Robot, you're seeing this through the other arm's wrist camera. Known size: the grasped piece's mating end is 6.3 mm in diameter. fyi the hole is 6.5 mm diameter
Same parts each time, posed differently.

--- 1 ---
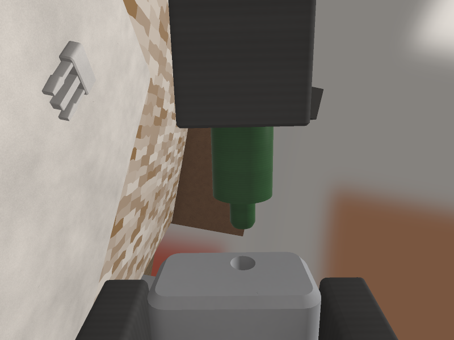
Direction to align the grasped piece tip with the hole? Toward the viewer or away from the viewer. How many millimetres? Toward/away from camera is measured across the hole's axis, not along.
0.0 mm

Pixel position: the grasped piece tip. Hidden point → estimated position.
[242, 224]

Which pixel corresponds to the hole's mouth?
[242, 262]

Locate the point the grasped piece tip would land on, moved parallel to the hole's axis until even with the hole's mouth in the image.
[242, 262]

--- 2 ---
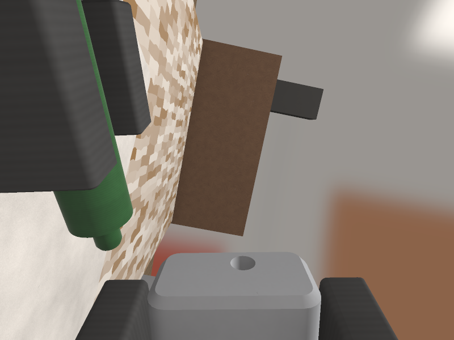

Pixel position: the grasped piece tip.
[110, 243]

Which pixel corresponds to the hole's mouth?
[242, 262]

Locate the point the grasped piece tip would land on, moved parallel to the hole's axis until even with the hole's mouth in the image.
[113, 267]

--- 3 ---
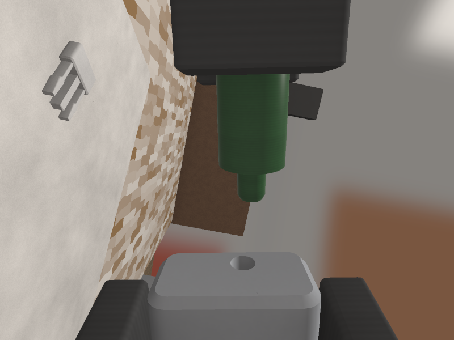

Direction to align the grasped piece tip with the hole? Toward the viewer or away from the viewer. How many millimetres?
Away, 3.8 mm

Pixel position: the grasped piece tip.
[251, 197]

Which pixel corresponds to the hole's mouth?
[242, 262]

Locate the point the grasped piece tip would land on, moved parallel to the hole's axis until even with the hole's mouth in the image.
[251, 271]

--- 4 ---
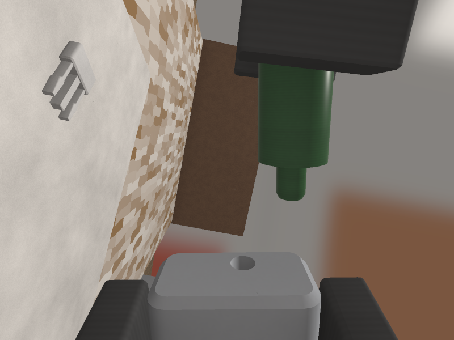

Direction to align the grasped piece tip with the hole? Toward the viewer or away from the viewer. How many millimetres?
Away, 4.9 mm

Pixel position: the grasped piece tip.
[290, 196]

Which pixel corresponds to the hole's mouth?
[242, 262]

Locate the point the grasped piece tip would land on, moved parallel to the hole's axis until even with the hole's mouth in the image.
[287, 277]

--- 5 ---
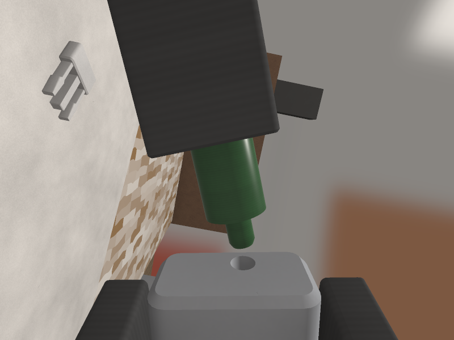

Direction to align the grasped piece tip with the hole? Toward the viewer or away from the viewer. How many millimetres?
Away, 3.4 mm

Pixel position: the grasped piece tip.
[242, 243]

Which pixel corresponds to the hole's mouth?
[242, 262]

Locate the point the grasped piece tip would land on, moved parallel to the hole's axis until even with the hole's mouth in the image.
[242, 270]

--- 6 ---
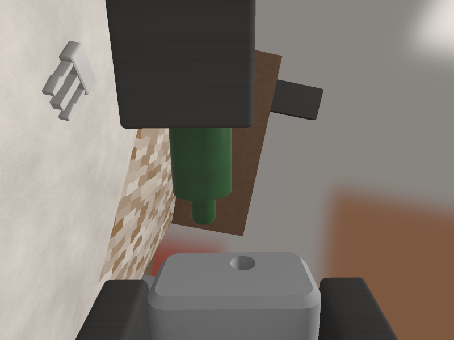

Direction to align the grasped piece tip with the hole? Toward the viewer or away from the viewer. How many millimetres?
Toward, 1.6 mm

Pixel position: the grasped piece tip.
[203, 219]

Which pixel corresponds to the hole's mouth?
[242, 262]

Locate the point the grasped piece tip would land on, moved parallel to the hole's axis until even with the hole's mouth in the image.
[205, 260]

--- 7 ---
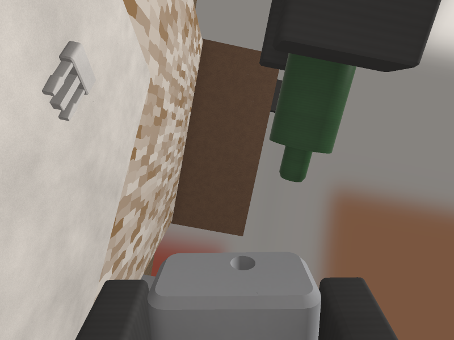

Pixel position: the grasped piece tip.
[291, 178]

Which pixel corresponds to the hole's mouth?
[242, 262]

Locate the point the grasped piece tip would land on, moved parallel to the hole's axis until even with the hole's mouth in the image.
[288, 262]
